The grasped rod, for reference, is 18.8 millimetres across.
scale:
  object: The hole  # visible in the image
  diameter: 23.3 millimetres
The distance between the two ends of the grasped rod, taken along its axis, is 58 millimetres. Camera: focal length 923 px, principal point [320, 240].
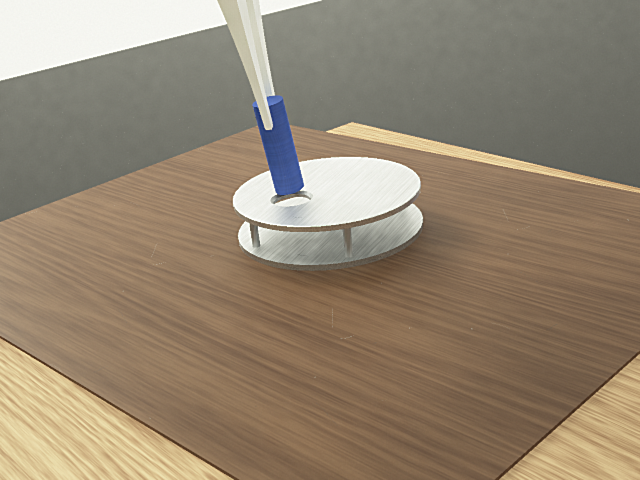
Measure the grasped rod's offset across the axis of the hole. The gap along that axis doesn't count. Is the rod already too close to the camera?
No
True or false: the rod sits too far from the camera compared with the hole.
True
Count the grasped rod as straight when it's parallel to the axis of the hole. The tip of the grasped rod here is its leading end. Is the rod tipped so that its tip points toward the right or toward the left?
Its tip points toward the right.
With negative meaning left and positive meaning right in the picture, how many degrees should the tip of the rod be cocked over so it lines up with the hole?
-7°
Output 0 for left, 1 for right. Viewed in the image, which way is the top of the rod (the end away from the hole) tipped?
0
